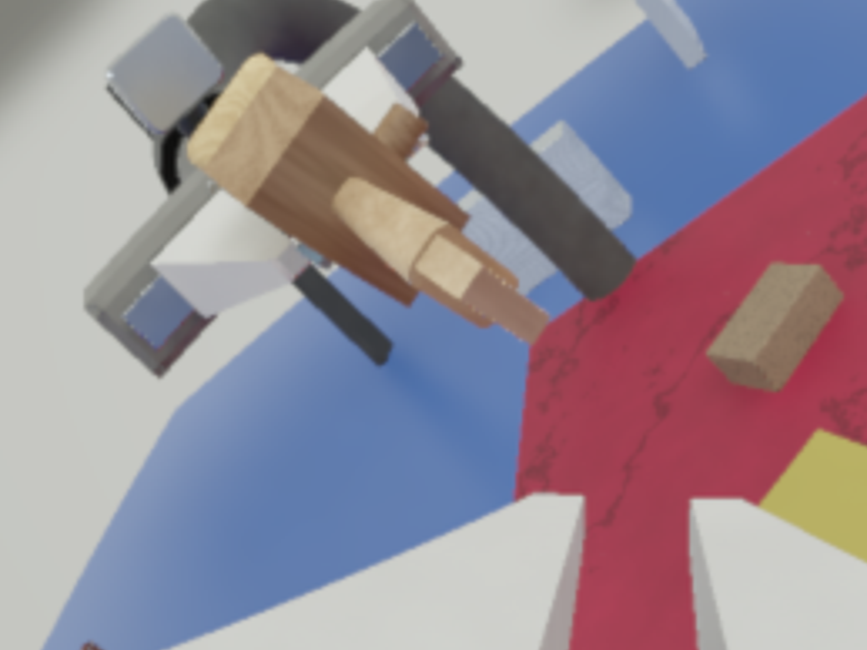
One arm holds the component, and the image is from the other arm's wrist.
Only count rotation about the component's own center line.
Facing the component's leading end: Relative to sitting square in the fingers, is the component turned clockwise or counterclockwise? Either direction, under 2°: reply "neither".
Counterclockwise
